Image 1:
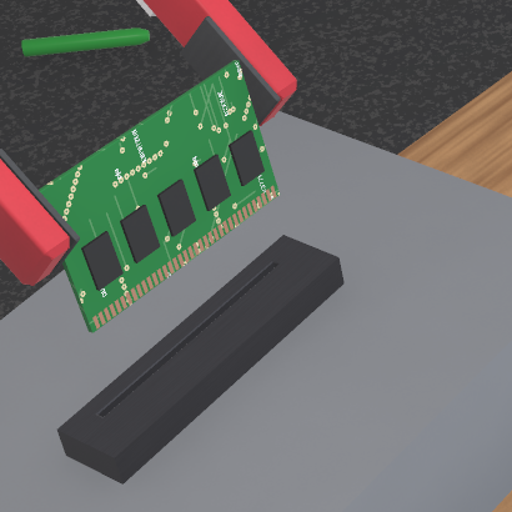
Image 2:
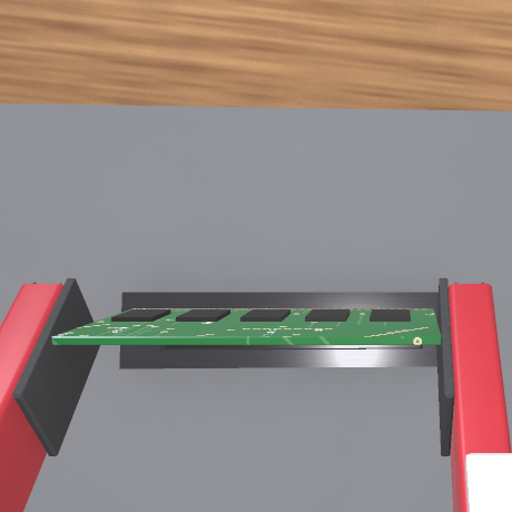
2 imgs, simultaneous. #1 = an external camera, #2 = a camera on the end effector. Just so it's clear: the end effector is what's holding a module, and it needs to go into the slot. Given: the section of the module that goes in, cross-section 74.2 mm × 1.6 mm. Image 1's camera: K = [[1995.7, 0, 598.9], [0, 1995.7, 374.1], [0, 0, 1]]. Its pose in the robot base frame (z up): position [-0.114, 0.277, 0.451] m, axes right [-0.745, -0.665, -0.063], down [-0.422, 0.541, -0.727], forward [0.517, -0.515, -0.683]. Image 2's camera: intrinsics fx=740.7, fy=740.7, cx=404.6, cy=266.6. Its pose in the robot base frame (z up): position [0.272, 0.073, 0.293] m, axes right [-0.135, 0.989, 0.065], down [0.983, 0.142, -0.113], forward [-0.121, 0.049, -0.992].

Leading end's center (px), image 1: [188, 260]
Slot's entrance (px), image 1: [191, 336]
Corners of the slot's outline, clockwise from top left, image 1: [100, 411], [270, 263], [275, 265], [105, 414]
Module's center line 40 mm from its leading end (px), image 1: [144, 132]
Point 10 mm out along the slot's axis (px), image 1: [184, 309]
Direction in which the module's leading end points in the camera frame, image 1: [0.18, 0.81, 0.55]
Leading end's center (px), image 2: [283, 311]
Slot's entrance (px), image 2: [292, 344]
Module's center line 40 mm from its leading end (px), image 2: [249, 338]
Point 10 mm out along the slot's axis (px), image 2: [289, 344]
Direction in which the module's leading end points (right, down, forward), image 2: [0.00, -0.07, 1.00]
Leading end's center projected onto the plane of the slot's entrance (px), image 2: [293, 317]
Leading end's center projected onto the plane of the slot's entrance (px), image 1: [211, 345]
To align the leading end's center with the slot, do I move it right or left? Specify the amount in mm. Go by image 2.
Left, 0.2 mm
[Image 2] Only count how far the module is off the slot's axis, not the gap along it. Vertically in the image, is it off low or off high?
High
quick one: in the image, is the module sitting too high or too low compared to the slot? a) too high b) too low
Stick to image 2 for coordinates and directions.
a
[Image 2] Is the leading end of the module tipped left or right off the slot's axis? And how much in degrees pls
Right, 4°
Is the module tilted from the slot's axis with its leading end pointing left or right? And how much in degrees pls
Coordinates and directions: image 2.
Right, 4°
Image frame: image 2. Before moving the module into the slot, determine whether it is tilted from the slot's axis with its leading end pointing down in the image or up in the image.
Up
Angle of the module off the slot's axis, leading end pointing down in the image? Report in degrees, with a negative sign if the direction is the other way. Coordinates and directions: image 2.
-11
